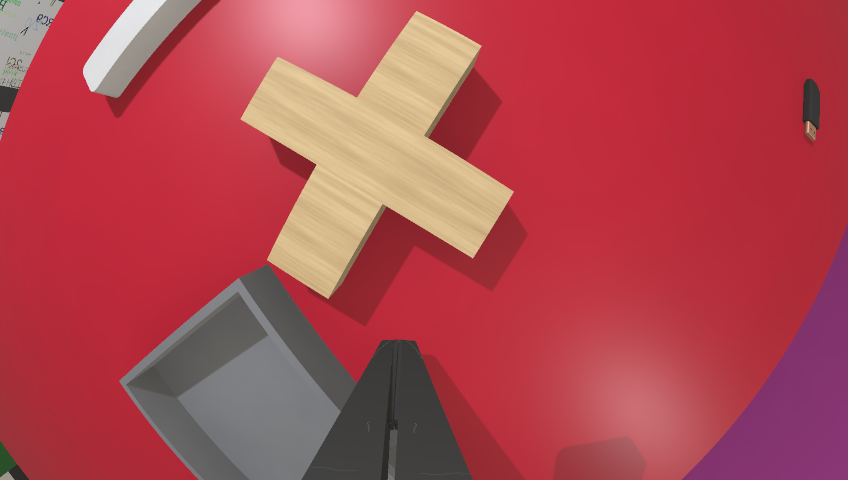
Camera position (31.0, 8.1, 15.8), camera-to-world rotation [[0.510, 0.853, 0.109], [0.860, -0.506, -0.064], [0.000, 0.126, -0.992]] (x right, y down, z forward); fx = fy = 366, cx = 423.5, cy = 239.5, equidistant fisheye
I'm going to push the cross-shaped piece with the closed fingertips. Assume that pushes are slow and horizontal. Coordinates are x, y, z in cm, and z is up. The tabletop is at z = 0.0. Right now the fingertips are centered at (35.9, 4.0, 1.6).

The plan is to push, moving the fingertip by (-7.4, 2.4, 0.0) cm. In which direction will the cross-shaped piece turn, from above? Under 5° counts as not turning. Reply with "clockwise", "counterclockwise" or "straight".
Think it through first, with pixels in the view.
The push goes from (399, 345) to (354, 161).
In the view, it goes mostly up.
The center of mass is at (373, 153).
The push's line passes left of the center of mass.
Pushing up, left of the center of mass, turns it clockwise.
Answer: clockwise

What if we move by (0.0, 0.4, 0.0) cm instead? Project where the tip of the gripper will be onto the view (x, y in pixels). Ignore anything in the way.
(406, 341)

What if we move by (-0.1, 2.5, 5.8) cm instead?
(465, 387)

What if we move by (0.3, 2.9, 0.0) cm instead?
(462, 318)

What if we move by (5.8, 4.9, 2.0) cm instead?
(572, 411)

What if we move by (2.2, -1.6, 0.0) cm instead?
(395, 399)
